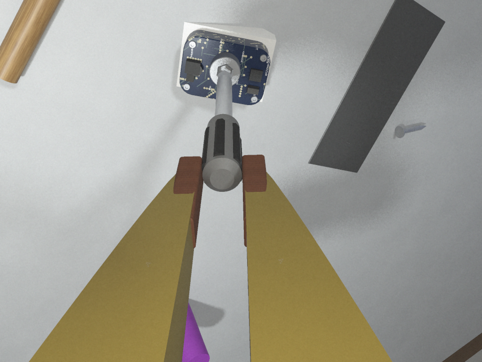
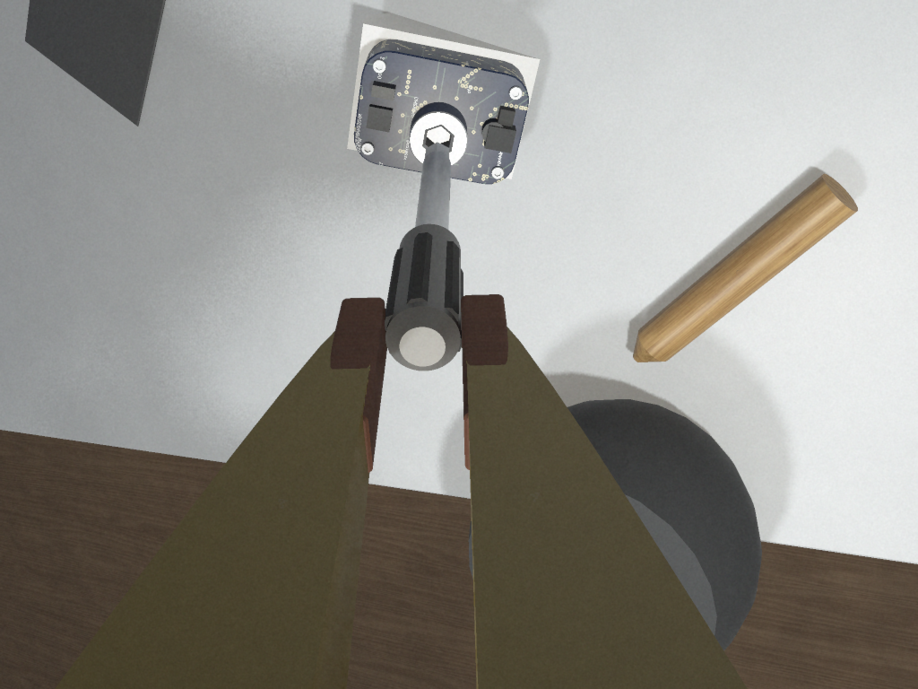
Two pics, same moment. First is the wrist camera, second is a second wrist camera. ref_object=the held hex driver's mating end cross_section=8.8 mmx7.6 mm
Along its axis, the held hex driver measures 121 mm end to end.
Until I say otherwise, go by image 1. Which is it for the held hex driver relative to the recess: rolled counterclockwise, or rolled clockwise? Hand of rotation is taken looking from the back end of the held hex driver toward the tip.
Counterclockwise

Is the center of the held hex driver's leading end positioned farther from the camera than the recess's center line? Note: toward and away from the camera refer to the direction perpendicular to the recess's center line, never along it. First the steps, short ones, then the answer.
Image 1: tip at (224, 76), recess at (225, 72)
Image 2: tip at (437, 154), recess at (438, 140)
Let g be the gap along the axis, d the offset away from image 1's camera, and s the offset to the right in image 1
s ≈ 0.0 mm
In image 1 it looks 2.5 mm out along the axis: 0.3 g + 0.95 d = 2.5
In image 2 it looks 4.3 mm out along the axis: 0.3 g - 0.95 d - 0.04 s = 4.3
Solving: g = 11.3 mm, d = -0.9 mm
=> No
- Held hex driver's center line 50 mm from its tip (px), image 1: (223, 107)
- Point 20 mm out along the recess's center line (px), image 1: (224, 82)
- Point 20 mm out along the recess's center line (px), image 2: (437, 160)
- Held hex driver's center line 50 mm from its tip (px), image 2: (433, 212)
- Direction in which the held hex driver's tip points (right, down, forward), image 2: [0.00, -0.51, 0.86]
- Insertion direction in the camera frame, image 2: [-0.01, -0.52, 0.86]
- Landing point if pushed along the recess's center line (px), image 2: (438, 143)
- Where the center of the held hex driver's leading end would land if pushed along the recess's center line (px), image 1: (225, 71)
